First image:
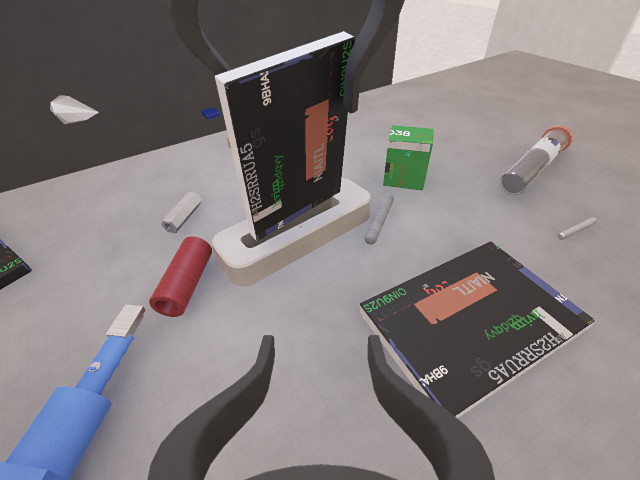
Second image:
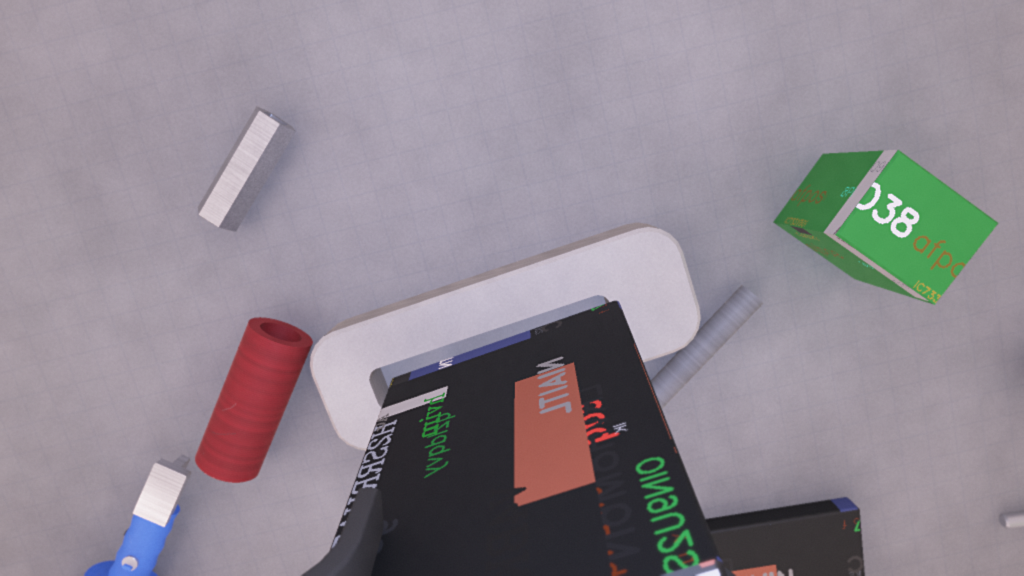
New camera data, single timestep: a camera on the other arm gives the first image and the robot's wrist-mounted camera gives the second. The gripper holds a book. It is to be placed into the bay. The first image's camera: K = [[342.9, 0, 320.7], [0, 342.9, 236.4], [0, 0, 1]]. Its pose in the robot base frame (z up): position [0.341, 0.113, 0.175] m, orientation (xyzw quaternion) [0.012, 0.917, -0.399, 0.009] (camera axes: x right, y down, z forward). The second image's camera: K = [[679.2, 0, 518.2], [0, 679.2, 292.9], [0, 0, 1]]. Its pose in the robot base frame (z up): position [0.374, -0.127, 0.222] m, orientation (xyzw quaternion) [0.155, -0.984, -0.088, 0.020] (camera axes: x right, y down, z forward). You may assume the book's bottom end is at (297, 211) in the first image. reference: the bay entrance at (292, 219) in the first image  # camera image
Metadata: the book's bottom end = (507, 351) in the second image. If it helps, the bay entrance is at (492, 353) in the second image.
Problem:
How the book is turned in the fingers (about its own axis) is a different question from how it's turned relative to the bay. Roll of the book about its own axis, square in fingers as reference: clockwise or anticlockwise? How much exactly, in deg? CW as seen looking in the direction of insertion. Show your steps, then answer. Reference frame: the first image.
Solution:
Across its leading end, its midline runs from (254, 237) to (336, 189)
Square in the fingers, that would run from (246, 223) to (345, 200)
So it's rolled about 21° anticlockwise
=> 21 degrees anticlockwise
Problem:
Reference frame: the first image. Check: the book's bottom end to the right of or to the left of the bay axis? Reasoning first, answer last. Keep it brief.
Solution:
Leading end at (297, 211), bay at (292, 219)
Gap along the axis ≈ 4.4 mm
Pushed straight in, it lands at (298, 216)
Its miss has a component of 5.8 px to the right
Scale that way ≈ 1.42 px/mm
Offset = 5.8 / 1.42 = 4.1 mm
=> Right
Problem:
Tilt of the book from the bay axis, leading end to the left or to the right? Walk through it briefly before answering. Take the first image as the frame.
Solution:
Leading end at (297, 211)
50 mm back along its center line: (295, 155)
If it were straight, that would be at (291, 147)
The difference has a component of 2.5 px to the right
At about 1.68 px/mm, that's 2.5 / 1.68 = 1.5 mm
Its back end leans asin(1.5 / 50) = 2° that way, so its leading end points to the left
=> Left
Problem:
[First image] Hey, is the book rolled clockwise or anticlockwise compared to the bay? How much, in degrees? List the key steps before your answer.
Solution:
Across its leading end, its midline runs from (254, 237) to (336, 189)
Matched to the bay, that would run from (253, 236) to (337, 190)
So it's rolled about 2° anticlockwise
=> 2 degrees anticlockwise
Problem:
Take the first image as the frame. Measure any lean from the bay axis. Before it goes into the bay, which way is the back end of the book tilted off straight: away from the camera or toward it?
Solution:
The back end is tilted 10° toward the camera.
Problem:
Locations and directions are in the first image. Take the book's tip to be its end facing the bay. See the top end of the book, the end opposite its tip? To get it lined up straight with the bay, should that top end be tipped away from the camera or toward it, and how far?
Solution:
Away from the camera, 10 degrees.
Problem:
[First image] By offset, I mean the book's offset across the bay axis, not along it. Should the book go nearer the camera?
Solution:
Yes
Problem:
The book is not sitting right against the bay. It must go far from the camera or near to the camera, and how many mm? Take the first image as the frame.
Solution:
Near to the camera, by 2.7 mm.
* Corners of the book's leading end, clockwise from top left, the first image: (251, 233), (333, 186), (339, 191), (257, 240)
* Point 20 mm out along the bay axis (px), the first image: (290, 196)
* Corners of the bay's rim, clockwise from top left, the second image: (365, 372), (606, 291), (620, 334), (381, 413)
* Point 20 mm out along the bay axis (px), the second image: (490, 372)
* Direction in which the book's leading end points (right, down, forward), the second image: [0.00, -0.35, 0.94]
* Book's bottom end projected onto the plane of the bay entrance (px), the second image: (507, 347)
